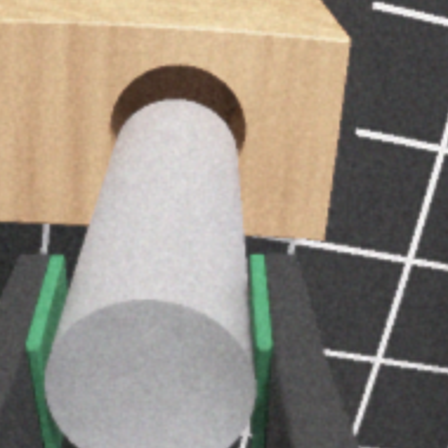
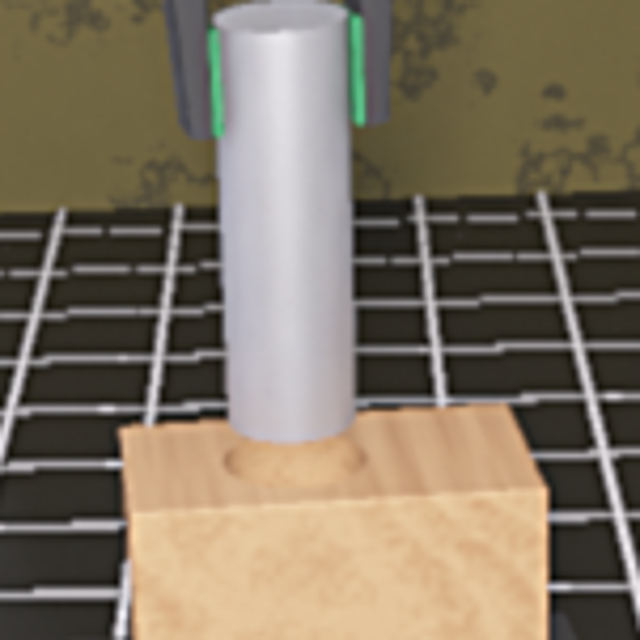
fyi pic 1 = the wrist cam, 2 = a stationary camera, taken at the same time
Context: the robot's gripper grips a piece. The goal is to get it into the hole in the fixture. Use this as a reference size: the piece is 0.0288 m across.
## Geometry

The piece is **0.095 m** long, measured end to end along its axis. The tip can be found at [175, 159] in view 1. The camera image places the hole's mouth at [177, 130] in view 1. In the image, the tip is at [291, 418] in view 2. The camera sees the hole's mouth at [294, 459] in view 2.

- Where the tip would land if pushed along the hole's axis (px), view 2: [292, 452]
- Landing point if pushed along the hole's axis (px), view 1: [176, 147]

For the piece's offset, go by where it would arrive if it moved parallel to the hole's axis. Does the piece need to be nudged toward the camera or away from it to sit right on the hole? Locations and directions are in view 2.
Toward it

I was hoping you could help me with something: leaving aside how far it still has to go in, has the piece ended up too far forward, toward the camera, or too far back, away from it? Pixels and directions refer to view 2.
back
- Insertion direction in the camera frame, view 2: [0.09, 0.92, 0.38]
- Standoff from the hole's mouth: 0.84 cm
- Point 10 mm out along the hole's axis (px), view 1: [176, 143]
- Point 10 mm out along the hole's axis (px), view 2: [293, 419]

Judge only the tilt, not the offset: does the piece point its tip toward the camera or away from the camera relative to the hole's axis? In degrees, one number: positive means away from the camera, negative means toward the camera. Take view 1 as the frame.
-0.1
